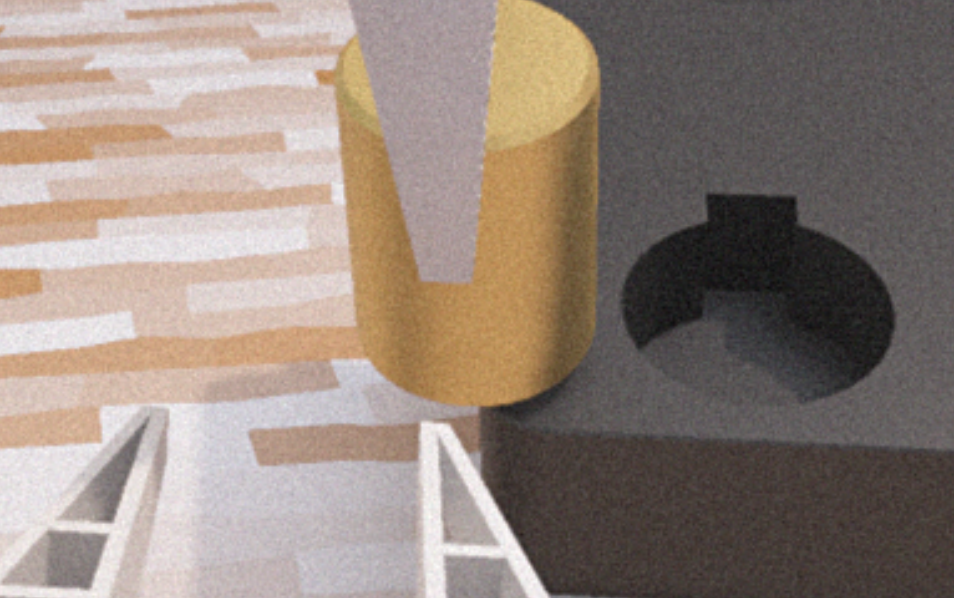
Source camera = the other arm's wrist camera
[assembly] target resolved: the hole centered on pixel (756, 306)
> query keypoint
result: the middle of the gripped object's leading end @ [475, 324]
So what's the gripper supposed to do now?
Move the gripped object 36.9 mm to the right and 7.9 mm away from the viewer. Then push it straight in.
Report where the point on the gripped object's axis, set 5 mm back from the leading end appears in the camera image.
[474, 297]
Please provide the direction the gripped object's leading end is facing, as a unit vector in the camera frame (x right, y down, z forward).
[0.07, 0.79, 0.61]
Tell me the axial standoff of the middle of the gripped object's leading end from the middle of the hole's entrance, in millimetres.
2.5 mm
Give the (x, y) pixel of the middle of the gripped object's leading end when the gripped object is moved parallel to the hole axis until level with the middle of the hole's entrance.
[476, 338]
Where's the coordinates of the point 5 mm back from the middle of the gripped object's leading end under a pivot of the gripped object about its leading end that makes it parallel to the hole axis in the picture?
[474, 297]
